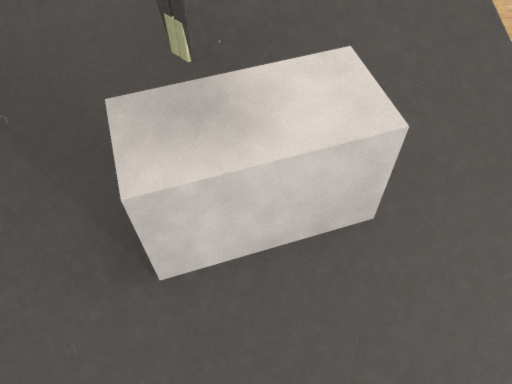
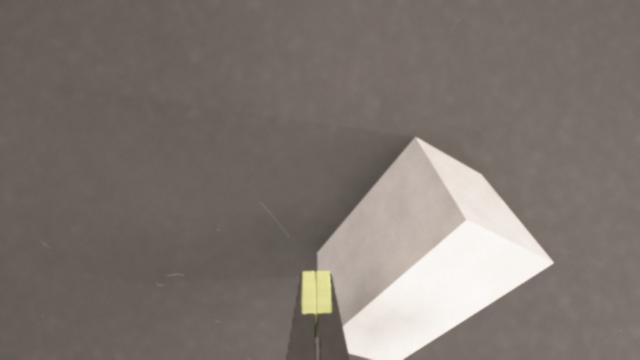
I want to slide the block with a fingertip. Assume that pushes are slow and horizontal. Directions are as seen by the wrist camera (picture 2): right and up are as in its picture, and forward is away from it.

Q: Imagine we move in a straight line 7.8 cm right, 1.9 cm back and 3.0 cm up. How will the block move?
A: It slides, and turns clockwise by about 25° (seen from above).

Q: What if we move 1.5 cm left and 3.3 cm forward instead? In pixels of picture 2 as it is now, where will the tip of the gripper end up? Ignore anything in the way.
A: (290, 263)

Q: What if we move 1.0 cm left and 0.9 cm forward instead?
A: (295, 277)
